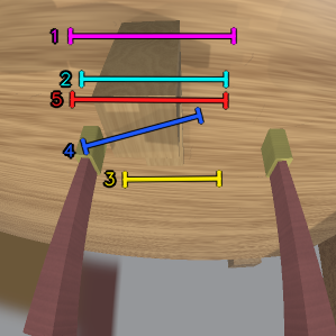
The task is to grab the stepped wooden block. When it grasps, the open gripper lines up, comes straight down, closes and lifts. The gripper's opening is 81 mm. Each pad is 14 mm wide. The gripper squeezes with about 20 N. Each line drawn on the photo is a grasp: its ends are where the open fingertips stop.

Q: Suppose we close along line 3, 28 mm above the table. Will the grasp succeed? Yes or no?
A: No
